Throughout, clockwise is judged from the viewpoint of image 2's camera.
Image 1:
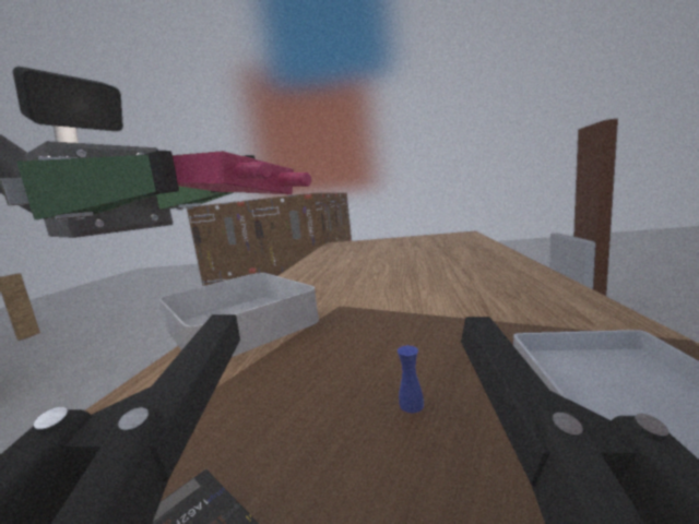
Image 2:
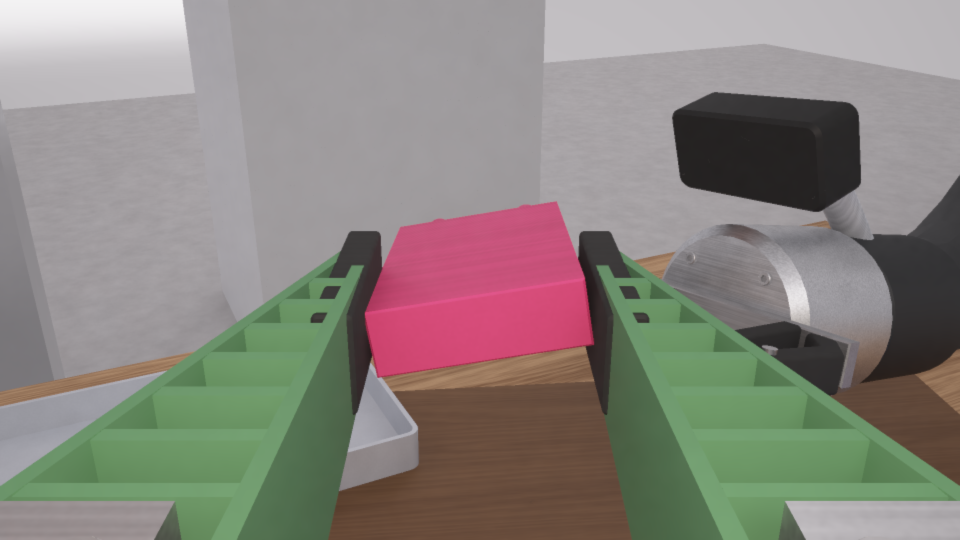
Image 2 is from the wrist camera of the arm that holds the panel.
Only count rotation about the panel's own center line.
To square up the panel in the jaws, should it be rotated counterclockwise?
no
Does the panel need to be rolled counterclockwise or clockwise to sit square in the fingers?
clockwise
